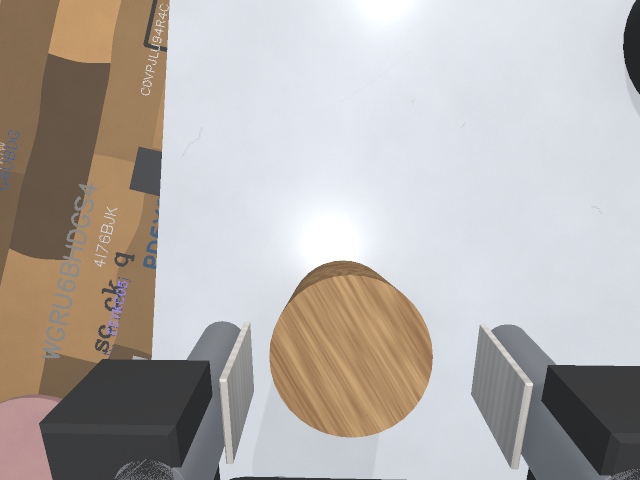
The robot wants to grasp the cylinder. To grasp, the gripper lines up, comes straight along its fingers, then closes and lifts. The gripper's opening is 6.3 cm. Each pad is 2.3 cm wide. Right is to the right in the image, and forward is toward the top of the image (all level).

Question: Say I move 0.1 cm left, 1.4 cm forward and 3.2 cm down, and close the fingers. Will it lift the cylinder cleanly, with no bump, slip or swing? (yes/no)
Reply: yes

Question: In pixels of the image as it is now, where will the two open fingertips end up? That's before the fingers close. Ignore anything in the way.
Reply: (266, 292) and (438, 294)

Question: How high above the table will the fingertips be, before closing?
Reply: 6.9 cm

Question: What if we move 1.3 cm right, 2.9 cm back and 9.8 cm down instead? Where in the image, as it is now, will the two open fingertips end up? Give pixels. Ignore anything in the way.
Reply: (313, 353) and (430, 354)

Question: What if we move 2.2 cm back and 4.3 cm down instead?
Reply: (274, 376) and (432, 379)
